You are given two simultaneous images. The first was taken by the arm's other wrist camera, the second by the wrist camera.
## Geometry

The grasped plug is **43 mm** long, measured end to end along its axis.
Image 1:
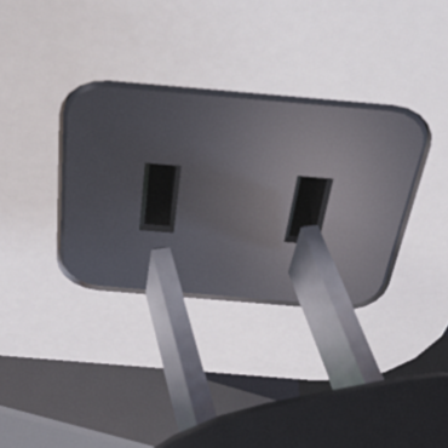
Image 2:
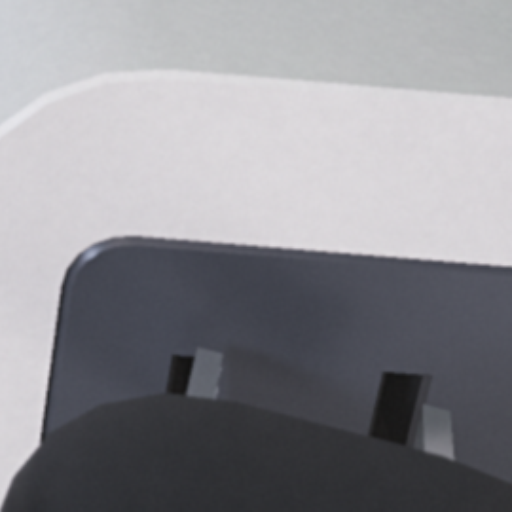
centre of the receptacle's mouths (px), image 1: [234, 205]
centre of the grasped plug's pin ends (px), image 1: [230, 256]
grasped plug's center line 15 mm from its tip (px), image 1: [288, 430]
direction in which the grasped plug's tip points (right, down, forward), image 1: [-0.24, -0.64, 0.73]
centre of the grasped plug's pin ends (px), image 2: [312, 423]
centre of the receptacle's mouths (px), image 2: [291, 416]
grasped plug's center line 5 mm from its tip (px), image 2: [308, 475]
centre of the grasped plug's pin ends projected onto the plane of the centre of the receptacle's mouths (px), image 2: [300, 382]
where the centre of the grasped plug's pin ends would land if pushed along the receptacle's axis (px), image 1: [229, 227]
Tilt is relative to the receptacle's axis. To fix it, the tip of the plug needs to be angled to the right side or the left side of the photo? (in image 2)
It needs to be angled to the left side.
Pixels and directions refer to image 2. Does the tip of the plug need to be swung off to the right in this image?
No.
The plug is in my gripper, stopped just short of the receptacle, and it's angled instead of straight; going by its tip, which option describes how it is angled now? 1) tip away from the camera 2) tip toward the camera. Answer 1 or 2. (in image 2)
1
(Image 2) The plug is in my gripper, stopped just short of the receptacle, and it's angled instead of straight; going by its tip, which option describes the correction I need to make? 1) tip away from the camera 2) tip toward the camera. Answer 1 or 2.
2
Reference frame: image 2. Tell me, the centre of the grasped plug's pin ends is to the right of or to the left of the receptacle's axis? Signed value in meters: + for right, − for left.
0.0011
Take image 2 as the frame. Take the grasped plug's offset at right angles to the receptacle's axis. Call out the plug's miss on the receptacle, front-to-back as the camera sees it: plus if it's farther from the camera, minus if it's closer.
-2.4 mm
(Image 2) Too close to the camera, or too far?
Too close.
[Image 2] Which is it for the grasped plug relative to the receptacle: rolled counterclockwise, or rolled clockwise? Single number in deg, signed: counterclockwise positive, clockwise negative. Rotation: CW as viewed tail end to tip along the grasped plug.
0
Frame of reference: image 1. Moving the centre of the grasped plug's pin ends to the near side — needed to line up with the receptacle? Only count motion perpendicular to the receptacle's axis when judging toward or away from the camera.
yes
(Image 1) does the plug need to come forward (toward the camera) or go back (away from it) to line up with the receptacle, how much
forward, 2.6 mm
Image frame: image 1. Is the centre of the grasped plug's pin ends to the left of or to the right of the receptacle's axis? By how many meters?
left, 0.0004 m
